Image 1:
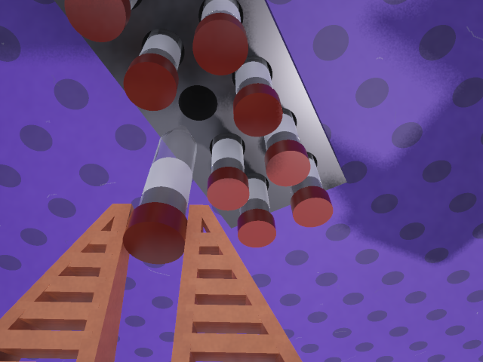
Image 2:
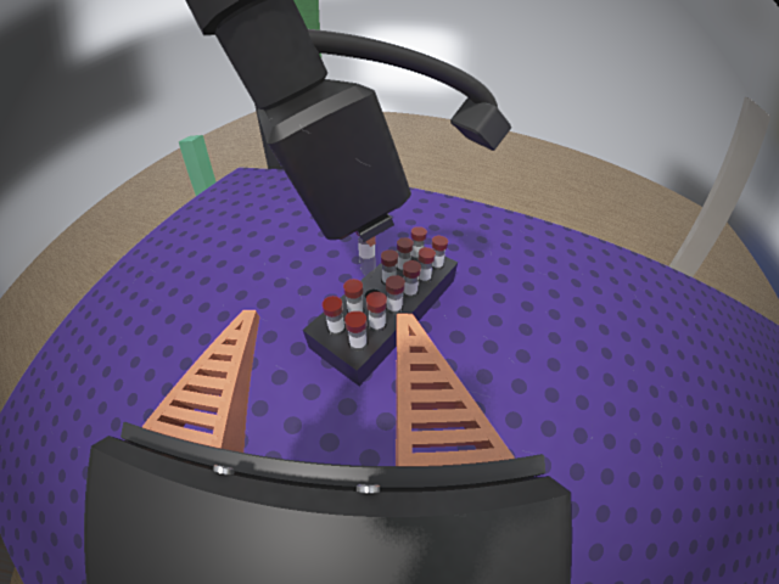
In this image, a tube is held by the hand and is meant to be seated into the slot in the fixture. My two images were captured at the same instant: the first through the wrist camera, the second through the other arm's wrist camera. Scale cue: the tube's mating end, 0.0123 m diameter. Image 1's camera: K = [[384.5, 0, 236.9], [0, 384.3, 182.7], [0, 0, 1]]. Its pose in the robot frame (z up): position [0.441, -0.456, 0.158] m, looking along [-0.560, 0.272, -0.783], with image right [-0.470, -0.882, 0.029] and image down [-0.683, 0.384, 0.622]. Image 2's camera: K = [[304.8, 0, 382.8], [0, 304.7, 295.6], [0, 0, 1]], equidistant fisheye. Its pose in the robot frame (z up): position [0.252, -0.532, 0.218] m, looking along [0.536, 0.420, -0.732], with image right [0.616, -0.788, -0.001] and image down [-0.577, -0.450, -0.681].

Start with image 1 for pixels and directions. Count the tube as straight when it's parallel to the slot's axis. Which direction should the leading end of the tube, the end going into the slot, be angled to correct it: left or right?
left

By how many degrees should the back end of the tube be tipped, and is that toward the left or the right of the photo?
2°, toward the right.

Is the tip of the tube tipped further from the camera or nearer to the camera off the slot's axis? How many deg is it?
nearer, 1°

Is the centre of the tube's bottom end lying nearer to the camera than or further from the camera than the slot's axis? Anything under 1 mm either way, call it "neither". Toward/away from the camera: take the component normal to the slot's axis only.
further

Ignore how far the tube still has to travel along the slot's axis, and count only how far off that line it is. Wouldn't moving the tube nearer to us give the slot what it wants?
Yes

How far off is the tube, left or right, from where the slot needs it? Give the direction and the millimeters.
4.3 mm left
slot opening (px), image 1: (198, 103)
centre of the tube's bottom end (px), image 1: (182, 129)
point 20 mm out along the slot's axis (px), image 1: (195, 131)
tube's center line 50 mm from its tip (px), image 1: (156, 234)
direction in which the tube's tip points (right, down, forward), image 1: [0.01, -0.62, 0.78]
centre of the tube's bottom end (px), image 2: (368, 278)
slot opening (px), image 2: (373, 295)
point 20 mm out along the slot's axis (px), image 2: (372, 278)
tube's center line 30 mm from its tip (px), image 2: (366, 249)
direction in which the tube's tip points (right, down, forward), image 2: [0.02, 0.71, 0.71]
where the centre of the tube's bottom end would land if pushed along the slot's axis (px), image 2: (369, 292)
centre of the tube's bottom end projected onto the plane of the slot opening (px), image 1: (185, 107)

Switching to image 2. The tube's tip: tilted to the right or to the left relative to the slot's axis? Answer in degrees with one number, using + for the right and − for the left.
1
